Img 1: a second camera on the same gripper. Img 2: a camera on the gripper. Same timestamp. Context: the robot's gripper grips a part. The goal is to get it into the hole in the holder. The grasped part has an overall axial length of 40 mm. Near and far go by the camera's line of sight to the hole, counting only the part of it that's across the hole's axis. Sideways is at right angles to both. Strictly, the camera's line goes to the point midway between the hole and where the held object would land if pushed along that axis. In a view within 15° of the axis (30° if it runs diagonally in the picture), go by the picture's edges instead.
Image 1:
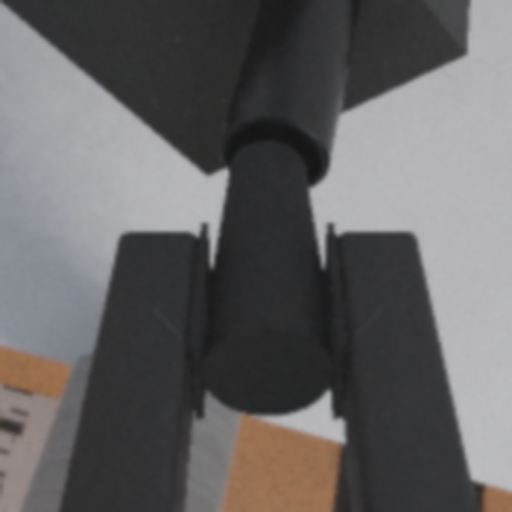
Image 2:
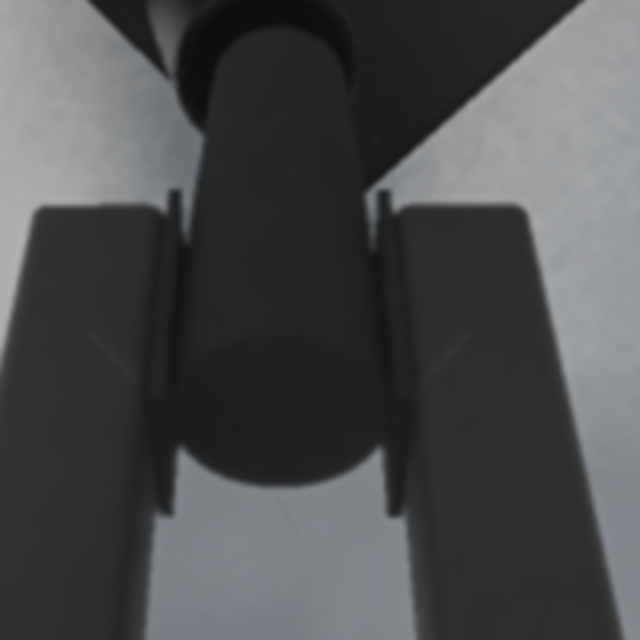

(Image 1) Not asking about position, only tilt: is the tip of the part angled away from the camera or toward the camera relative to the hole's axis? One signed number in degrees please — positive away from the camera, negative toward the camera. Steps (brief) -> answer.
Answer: If it were straight, the part would be seen about 50° from end-on
It's seen about 35° from end-on
Its back end leans 50 - 35 = 15° toward the camera, so its tip points away from the camera
=> 15
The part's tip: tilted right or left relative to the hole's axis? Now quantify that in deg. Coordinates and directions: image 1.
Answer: Left, 8°
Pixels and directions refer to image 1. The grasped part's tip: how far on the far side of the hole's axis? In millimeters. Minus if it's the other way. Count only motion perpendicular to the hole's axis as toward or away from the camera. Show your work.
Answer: Image 1: tip at [267, 173], hole at [273, 159]
Image 2: tip at [279, 82], hole at [268, 70]
Let g be the gap along the axis, d the offset away from image 1's camera, and s the offset to the right in image 1
s ≈ -0.4 mm
In image 1 it looks 2.3 mm out along the axis: 0.75 g + 0.66 d = 2.3
In image 2 it looks 1.4 mm out along the axis: 0.37 g - 0.75 d - 0.55 s = 1.4
Solving: g = 3.1 mm, d = 0.0 mm
=> 0.0
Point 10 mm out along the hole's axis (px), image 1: [261, 209]
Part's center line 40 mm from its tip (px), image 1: [267, 374]
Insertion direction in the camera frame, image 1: [0.19, -0.78, 0.59]
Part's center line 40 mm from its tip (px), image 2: [279, 415]
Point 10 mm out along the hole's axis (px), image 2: [289, 108]
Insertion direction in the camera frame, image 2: [-0.17, -0.40, 0.90]
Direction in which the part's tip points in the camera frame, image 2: [0.01, -0.62, 0.78]
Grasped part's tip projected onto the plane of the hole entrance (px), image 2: [273, 71]
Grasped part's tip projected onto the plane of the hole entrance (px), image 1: [271, 158]
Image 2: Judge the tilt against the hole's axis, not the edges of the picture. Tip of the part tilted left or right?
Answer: Right
